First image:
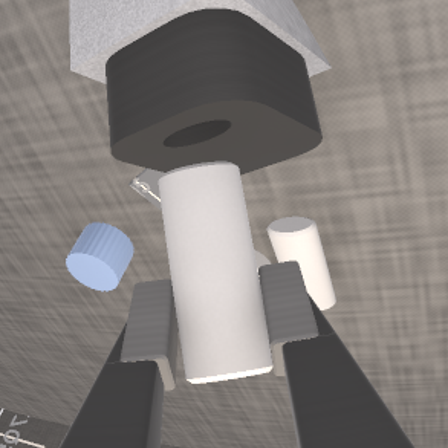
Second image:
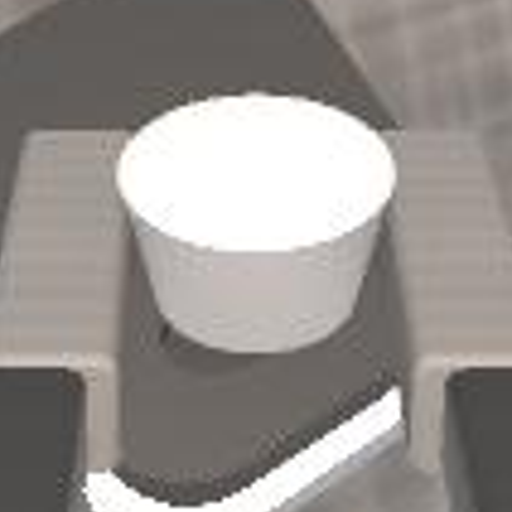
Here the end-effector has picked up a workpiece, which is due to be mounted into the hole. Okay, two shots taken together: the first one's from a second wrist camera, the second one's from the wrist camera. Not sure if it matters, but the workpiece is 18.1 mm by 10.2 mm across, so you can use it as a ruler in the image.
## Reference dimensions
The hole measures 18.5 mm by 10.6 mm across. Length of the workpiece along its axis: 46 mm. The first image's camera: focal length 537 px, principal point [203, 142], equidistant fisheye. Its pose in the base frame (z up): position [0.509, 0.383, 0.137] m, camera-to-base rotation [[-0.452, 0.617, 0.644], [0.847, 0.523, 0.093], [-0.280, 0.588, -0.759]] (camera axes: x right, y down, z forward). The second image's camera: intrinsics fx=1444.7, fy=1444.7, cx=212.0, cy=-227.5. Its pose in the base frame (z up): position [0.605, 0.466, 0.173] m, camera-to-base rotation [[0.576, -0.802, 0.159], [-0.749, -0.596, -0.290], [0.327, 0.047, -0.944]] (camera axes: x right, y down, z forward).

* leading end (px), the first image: [197, 170]
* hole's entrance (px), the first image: [196, 134]
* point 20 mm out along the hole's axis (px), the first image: [208, 219]
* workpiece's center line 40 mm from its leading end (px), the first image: [226, 351]
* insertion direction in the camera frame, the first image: [-0.13, -0.93, 0.35]
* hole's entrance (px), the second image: [246, 302]
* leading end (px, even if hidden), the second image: [256, 296]
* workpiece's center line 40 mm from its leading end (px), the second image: [255, 187]
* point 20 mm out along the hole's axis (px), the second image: [250, 251]
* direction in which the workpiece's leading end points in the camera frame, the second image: [0.03, 0.50, 0.87]
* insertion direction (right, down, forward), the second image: [0.00, 0.53, 0.85]
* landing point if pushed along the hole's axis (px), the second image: [253, 316]
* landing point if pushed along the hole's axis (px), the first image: [192, 132]

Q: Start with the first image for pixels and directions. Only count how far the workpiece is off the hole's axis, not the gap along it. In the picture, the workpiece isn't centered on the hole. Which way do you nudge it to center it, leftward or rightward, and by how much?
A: Rightward, 0.8 mm

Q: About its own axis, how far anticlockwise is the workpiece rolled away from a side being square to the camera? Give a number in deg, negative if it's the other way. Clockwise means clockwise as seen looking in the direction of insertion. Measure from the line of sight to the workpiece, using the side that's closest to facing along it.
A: 4

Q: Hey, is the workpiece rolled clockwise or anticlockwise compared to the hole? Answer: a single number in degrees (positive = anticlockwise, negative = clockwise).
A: -31

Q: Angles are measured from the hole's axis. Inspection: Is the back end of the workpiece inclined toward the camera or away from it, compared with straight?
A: The back end is inclined 2° toward the camera.

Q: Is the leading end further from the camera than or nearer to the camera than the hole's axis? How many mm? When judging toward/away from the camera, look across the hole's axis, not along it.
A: nearer, 1.3 mm

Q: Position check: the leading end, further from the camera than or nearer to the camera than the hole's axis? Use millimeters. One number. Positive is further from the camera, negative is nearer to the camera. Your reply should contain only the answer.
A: -1.3

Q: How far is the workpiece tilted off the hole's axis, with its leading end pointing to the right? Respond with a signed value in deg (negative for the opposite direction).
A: -1
